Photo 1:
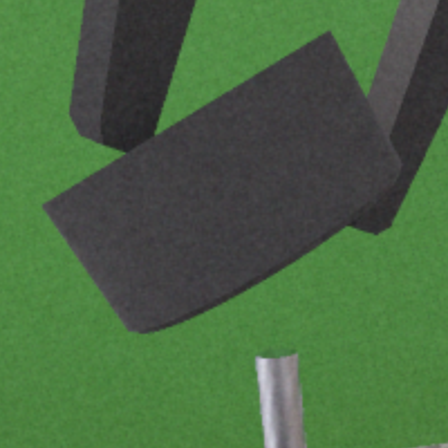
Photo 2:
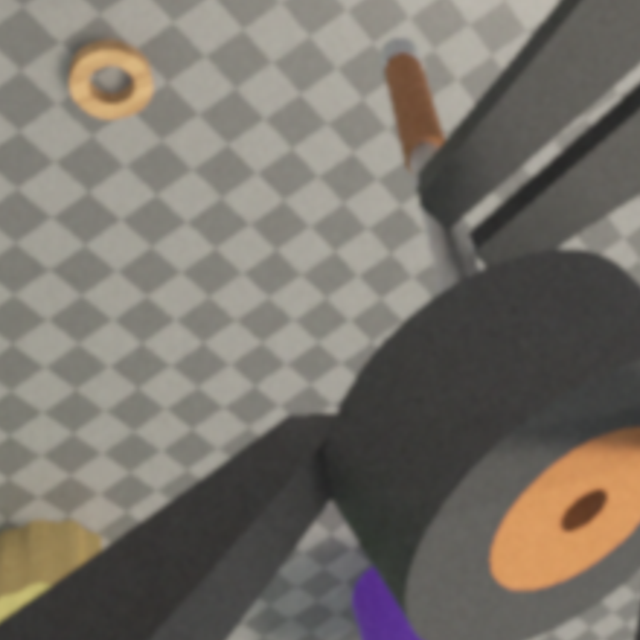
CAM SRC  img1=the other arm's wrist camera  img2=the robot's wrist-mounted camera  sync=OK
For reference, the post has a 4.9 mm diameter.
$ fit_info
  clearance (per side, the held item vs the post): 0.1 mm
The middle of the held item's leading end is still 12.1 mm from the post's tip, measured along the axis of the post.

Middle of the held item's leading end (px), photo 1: [266, 248]
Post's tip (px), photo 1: [276, 353]
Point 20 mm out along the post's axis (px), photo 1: [259, 175]
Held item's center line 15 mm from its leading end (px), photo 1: [191, 127]
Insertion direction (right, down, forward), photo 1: [0.07, 0.96, 0.29]
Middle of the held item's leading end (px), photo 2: [490, 393]
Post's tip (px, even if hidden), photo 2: [473, 330]
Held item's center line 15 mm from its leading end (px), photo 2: [577, 501]
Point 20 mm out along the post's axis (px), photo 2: [503, 442]
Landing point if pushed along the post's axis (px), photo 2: [473, 330]
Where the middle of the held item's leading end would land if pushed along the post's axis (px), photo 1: [276, 353]

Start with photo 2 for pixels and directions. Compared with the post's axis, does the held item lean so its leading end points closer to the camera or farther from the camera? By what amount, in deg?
Closer, 18°

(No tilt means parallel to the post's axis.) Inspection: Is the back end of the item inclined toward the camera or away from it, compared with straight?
The back end is inclined 18° away from the camera.

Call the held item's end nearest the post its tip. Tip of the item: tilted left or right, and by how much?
Left by 19°
